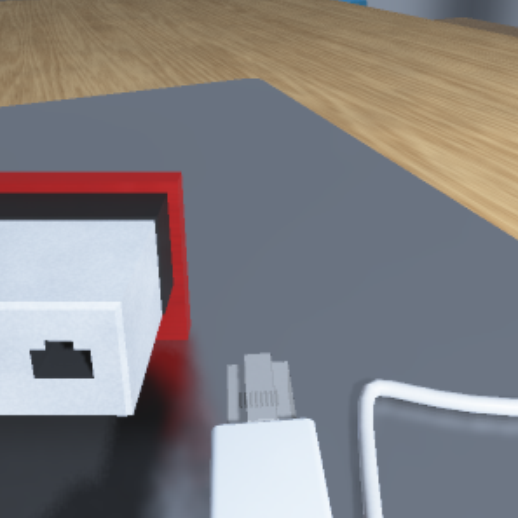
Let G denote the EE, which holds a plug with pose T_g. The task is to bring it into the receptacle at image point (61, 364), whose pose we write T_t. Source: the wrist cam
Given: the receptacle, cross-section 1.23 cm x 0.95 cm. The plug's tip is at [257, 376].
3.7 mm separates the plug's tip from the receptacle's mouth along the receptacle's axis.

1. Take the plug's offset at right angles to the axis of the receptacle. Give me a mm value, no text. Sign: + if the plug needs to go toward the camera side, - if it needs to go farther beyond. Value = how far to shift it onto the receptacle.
-12

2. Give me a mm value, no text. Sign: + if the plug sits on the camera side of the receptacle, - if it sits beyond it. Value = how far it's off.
12

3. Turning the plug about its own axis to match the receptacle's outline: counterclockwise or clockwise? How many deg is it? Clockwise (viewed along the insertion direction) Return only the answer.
0 degrees

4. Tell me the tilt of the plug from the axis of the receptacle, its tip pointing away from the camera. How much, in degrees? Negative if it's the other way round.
+2

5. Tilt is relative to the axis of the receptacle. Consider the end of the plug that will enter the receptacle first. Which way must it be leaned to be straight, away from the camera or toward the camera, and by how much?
Toward the camera, 2°

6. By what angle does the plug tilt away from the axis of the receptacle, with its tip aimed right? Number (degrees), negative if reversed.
-5

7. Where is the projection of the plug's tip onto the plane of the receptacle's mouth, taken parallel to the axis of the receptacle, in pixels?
[258, 361]

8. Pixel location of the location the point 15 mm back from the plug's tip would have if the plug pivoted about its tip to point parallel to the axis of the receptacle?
[255, 447]

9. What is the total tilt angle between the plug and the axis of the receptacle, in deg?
5 degrees
